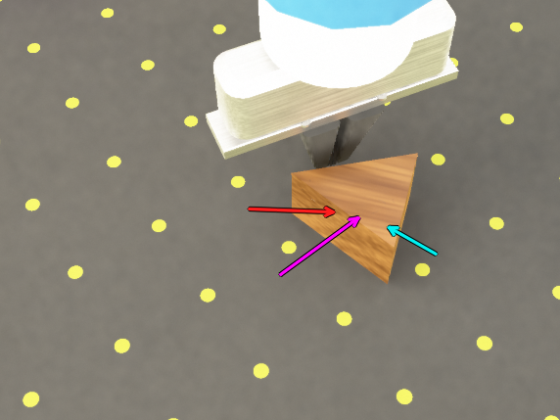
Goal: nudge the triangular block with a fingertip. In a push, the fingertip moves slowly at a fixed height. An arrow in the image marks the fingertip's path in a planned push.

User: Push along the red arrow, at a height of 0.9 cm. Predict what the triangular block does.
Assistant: It slides, and turns clockwise by about 30° (seen from above).
